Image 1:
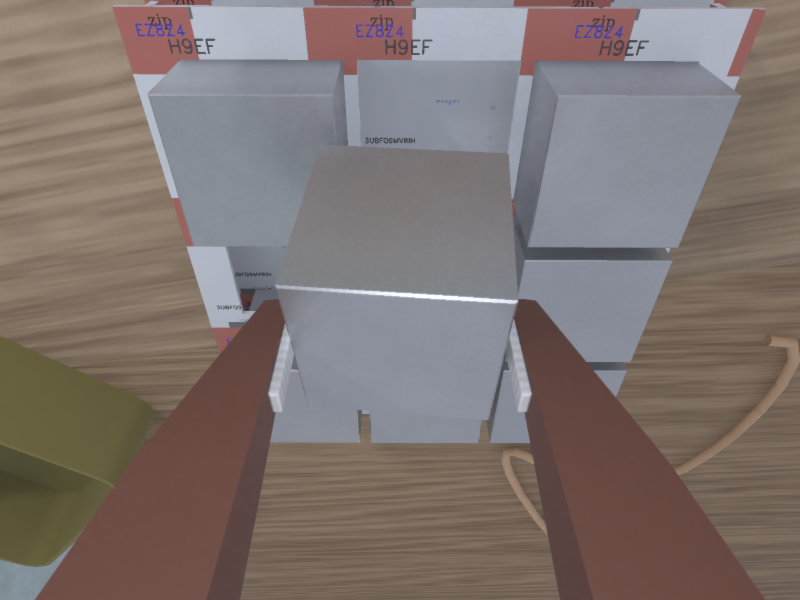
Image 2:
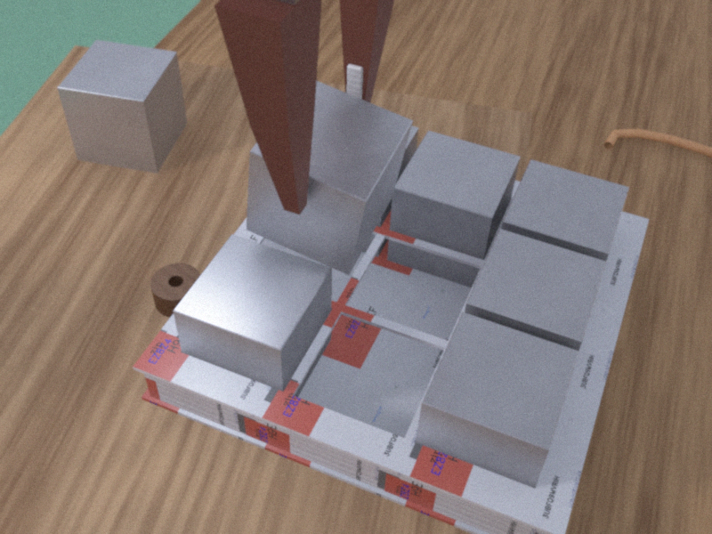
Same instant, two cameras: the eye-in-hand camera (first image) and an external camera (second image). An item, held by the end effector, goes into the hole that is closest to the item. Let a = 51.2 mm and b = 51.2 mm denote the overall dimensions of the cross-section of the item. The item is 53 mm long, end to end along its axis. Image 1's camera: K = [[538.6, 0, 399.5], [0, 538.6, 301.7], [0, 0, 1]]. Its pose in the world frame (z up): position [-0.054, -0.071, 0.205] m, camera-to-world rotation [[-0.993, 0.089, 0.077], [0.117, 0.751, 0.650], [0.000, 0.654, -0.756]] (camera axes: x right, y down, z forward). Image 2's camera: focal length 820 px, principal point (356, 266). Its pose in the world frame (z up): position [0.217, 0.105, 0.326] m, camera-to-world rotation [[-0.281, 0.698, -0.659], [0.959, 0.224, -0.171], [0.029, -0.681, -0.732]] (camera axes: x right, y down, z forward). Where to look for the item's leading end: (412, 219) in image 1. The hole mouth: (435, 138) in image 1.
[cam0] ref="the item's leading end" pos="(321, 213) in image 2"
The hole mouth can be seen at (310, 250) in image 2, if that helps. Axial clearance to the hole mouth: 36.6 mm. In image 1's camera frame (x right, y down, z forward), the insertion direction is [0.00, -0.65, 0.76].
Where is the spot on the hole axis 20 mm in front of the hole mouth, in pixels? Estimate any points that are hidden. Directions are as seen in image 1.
(438, 165)
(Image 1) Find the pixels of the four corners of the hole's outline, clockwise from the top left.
(356, 60), (521, 60), (500, 204), (363, 204)
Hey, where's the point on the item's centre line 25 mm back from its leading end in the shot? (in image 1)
(405, 279)
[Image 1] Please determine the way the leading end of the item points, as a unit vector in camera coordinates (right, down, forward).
[0.09, -0.76, 0.64]
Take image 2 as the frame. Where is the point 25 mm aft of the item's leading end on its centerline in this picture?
(326, 179)
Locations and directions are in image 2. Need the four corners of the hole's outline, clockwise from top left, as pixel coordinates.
(287, 204), (377, 232), (336, 302), (240, 268)
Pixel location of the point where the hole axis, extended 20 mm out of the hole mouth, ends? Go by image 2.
(310, 221)
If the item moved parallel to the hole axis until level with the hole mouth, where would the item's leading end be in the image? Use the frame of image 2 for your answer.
(321, 267)
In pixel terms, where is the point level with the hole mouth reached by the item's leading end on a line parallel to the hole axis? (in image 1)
(410, 164)
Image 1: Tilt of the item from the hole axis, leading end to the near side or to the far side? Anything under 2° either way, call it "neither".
Near side
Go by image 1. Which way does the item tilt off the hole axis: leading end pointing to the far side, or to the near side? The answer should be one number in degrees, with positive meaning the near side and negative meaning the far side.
+8
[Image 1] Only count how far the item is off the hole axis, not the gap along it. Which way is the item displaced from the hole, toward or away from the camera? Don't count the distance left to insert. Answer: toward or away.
away
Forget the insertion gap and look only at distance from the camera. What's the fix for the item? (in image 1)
Move it toward the camera.
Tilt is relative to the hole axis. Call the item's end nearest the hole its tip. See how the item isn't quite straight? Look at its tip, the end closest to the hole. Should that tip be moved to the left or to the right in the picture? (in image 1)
Left
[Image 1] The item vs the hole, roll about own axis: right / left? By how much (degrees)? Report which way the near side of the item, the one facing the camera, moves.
0°
